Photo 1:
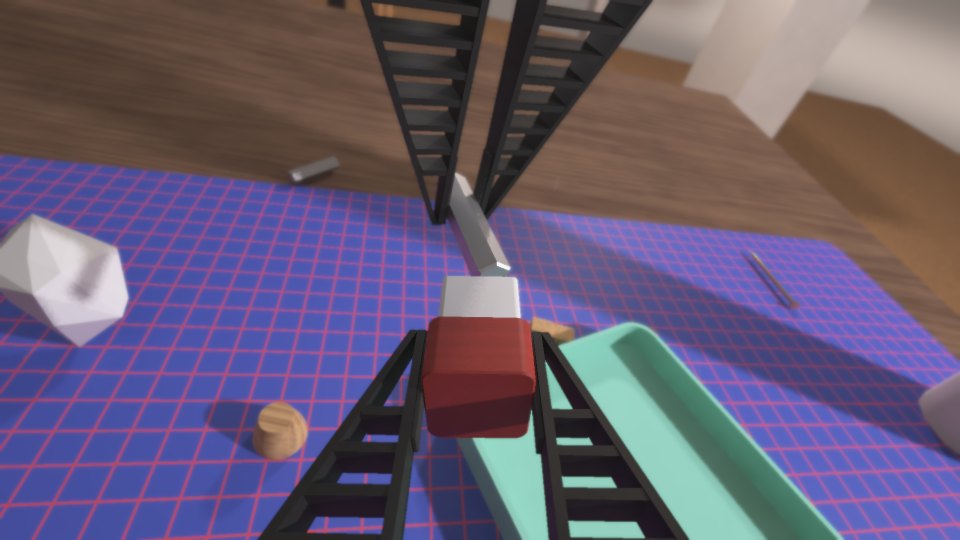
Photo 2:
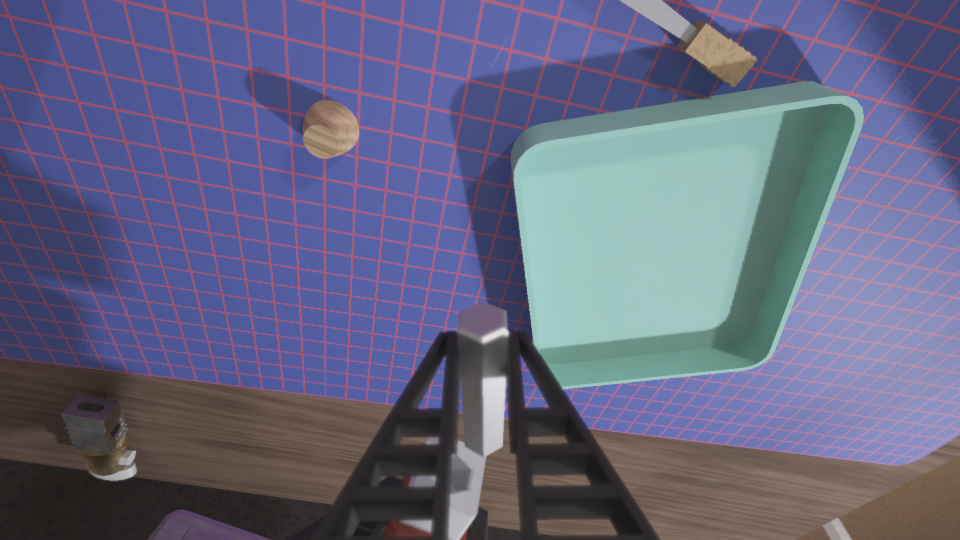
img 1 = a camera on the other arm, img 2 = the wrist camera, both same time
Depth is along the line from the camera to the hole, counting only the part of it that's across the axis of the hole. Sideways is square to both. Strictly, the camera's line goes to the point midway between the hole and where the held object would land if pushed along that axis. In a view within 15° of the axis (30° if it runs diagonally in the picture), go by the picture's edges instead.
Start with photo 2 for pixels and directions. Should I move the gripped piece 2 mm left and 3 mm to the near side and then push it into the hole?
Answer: Not yet. Swing the gripped piece's back end 16° right and 14° to the far side, pivoting on its leading end. Roll it 10° clockwise, as seen from its back end. Then make that move, and guide it straight in.
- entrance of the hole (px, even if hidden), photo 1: (479, 306)
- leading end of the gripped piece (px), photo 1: (493, 277)
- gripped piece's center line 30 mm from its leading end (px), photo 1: (457, 198)
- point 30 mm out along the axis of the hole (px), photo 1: (480, 225)
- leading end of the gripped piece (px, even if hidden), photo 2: (483, 437)
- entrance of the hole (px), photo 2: (451, 471)
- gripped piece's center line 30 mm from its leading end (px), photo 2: (482, 348)
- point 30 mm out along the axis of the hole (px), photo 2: (499, 388)
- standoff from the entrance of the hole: 12 mm
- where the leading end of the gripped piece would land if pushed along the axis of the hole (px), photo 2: (466, 466)
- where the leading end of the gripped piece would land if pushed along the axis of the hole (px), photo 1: (494, 314)
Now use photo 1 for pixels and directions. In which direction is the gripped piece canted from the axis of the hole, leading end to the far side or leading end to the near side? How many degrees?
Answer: far side, 9°
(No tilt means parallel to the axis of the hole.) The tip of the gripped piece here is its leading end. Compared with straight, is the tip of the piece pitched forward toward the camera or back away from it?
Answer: The tip is pitched back away from the camera.
